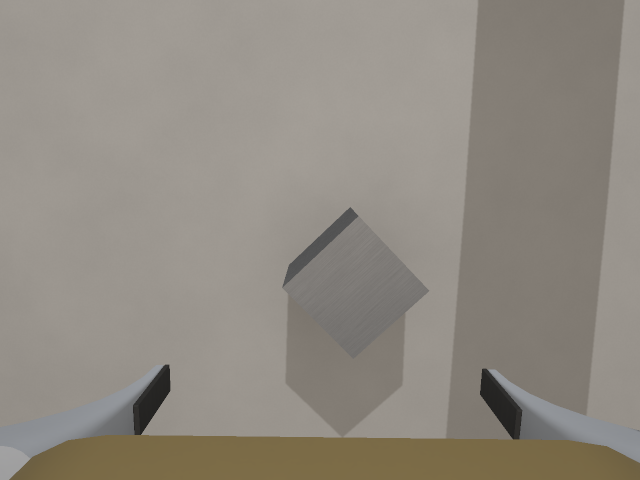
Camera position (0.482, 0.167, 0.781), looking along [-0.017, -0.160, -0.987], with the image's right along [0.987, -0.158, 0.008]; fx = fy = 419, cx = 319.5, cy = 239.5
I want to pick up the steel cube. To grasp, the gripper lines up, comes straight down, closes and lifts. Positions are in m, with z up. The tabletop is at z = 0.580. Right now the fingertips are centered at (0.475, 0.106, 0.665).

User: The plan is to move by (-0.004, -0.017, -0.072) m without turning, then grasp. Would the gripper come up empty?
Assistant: Yes

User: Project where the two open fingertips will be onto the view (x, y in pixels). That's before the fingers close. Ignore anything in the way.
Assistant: (221, 338) and (416, 340)

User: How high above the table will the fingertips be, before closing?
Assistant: 0.013 m

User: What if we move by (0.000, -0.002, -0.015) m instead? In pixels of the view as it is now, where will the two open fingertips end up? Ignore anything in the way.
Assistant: (187, 361) and (464, 364)

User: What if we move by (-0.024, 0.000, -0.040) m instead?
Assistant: (144, 336) and (379, 340)

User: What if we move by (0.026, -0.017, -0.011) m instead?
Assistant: (271, 396) and (551, 399)

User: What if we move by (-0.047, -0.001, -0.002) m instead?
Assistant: (19, 400) and (324, 403)

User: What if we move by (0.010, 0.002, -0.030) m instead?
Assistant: (224, 328) and (475, 331)

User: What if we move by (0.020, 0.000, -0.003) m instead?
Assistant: (240, 362) and (543, 366)

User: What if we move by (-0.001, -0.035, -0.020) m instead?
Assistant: (206, 442) and (464, 445)
